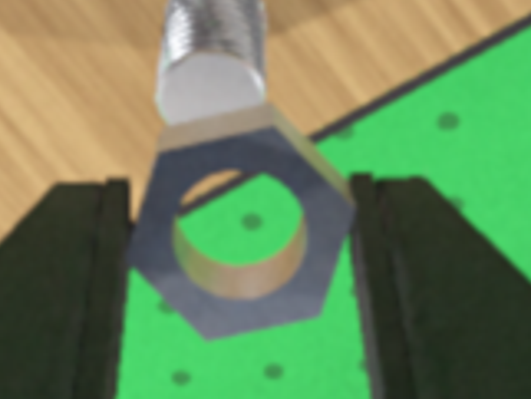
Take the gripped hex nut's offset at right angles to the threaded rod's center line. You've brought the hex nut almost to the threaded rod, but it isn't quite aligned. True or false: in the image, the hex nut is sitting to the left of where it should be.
False
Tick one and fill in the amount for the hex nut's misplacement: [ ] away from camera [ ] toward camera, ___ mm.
Away from camera, 1.6 mm
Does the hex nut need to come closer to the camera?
Yes.
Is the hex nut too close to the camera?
No.
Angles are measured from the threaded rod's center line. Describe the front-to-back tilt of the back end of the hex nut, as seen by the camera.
Leaning toward the camera
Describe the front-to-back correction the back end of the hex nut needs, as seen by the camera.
Leaning away from the camera
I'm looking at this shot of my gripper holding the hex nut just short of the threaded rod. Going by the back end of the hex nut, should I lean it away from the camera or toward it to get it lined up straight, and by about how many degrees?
Away from the camera, 20°
